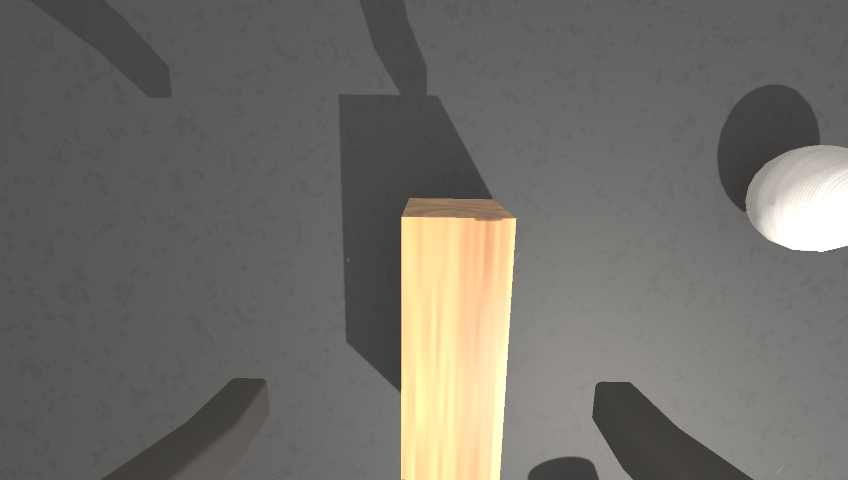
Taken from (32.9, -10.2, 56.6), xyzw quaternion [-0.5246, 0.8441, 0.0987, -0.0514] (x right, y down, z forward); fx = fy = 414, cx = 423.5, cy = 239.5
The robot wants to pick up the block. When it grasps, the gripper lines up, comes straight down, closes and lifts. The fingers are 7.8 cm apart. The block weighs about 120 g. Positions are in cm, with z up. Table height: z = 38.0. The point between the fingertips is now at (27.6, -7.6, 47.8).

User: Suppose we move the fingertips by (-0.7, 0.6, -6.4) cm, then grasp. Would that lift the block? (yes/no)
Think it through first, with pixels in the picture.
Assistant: Open fingertips: (327, 322) and (524, 324)
Their height above the table: 3.4 cm
Way in: clear.
The fingers overlap it by 1.7 cm from their tips.
Width at the pads: 3.7 cm
Once gripped, the pads press on it head-on.
Weight: about 120 g
Center of mass: (450, 328), 0.6 cm horizontally from the middle of where it's gripped
The pads can hold that.
Answer: yes

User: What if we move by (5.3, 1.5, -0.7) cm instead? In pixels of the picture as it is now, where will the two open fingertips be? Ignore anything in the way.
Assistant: (111, 223) and (439, 225)

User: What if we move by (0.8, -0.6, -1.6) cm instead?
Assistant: (297, 332) and (582, 334)

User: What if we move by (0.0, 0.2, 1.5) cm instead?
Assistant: (230, 446) and (611, 451)

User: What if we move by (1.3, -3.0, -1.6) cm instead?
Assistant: (362, 281) and (660, 282)

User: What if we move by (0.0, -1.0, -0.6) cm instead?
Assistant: (312, 368) and (623, 371)

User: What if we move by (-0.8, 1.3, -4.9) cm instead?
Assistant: (300, 350) and (515, 352)
